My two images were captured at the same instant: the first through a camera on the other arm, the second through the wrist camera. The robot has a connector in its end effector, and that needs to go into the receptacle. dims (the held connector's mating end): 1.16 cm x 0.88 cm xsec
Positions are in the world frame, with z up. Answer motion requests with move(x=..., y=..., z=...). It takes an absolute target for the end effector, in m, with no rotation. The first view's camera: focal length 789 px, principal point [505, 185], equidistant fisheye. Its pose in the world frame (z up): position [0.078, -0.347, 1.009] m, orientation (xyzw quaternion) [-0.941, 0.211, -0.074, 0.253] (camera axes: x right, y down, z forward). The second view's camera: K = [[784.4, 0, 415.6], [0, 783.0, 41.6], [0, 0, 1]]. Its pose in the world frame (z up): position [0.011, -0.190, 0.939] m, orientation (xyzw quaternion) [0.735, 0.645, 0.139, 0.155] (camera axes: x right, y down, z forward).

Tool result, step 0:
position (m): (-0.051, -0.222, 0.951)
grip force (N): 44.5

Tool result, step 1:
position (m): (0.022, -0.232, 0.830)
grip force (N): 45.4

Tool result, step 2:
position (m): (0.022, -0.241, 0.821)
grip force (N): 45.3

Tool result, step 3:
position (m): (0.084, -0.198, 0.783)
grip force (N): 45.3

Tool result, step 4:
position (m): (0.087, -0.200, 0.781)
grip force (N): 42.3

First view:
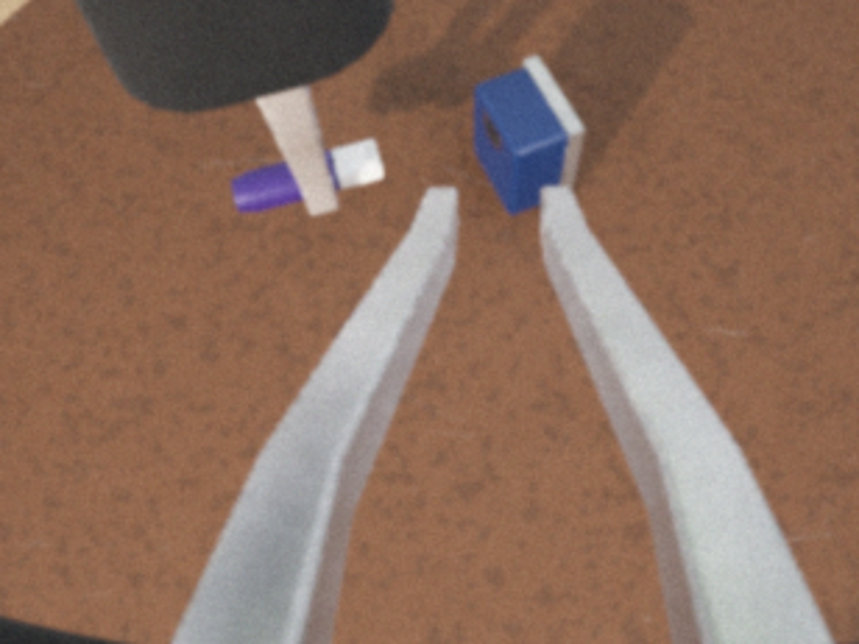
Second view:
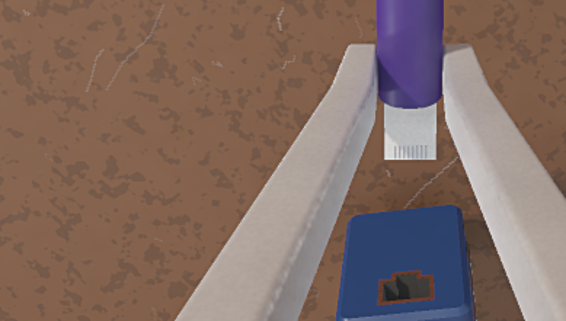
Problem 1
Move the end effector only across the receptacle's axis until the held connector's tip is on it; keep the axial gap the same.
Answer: move(x=0.087, y=-0.206, z=0.781)

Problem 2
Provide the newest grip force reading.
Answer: 42.3 N

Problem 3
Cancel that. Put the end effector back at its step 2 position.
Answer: move(x=0.022, y=-0.241, z=0.821)

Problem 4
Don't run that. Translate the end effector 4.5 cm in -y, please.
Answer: move(x=0.087, y=-0.245, z=0.781)
